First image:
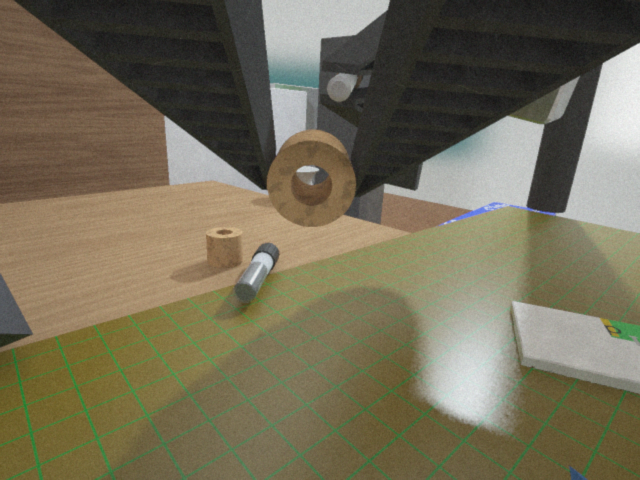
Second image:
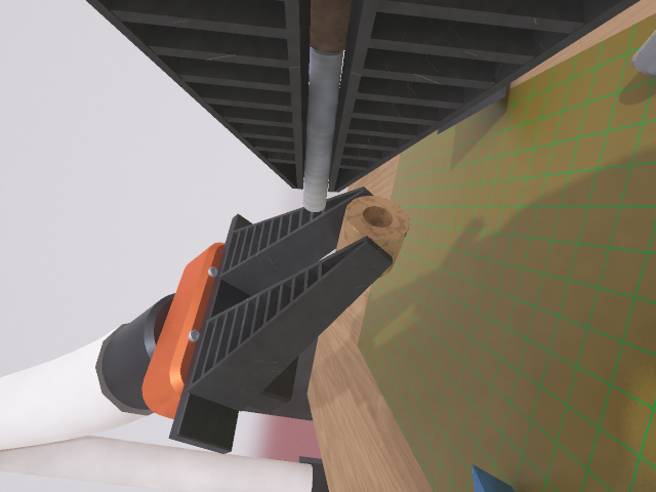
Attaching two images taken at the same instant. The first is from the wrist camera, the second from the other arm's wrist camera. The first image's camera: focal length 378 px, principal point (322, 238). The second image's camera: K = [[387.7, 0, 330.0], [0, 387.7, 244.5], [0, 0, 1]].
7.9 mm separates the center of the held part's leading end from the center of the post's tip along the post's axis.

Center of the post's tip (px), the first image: (338, 89)
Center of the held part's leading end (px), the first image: (312, 167)
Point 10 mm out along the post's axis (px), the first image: (335, 92)
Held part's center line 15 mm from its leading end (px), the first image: (311, 180)
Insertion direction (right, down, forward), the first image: [0.12, -0.44, 0.89]
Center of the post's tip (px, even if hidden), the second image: (314, 206)
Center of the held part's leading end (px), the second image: (377, 216)
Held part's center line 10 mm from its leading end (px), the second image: (371, 236)
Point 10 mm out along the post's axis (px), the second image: (312, 226)
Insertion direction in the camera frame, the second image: [0.09, -0.59, -0.80]
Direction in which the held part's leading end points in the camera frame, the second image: [0.15, -0.68, -0.72]
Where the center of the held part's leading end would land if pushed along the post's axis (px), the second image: (382, 200)
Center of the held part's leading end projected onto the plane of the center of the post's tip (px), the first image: (316, 161)
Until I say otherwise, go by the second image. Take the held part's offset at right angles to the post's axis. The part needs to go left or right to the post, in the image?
Left
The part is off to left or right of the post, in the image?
Right
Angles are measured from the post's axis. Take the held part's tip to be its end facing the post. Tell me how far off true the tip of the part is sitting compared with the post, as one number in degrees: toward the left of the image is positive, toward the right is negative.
-3°
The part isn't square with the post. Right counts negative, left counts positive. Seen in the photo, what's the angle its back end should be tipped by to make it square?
-3°
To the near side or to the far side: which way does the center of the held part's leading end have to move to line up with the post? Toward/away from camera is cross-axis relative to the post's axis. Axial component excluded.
Near side
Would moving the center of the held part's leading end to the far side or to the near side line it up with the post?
Near side
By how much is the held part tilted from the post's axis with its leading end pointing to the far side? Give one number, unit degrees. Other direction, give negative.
7
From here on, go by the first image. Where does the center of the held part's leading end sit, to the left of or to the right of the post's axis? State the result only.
Left
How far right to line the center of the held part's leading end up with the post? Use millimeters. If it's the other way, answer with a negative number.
6.8
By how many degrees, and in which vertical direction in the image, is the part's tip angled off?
3° down
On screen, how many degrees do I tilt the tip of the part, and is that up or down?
3°, up
